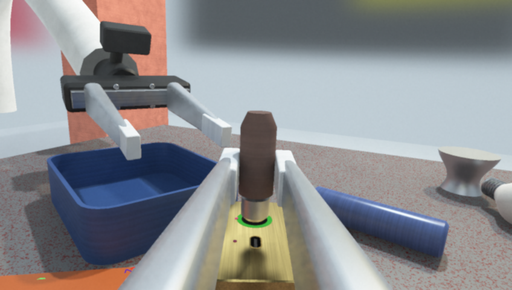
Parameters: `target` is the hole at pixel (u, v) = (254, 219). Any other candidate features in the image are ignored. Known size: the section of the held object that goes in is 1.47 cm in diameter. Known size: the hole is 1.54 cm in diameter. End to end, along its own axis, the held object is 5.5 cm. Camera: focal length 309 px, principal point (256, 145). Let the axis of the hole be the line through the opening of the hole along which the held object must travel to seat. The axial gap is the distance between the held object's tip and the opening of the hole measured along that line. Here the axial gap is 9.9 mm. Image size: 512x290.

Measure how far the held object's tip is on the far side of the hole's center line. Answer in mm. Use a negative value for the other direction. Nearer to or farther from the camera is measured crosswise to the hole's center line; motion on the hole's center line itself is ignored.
-17.4

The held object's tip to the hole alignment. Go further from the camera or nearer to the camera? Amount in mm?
further, 17.4 mm

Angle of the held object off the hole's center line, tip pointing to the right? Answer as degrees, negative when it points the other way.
0
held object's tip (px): (254, 217)
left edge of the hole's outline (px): (241, 218)
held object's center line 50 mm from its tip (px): (259, 122)
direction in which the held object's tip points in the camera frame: [-0.04, 0.97, 0.24]
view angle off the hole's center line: 63 deg
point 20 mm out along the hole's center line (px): (255, 187)
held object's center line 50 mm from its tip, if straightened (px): (259, 122)
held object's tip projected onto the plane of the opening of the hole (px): (253, 234)
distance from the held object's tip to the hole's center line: 17.4 mm
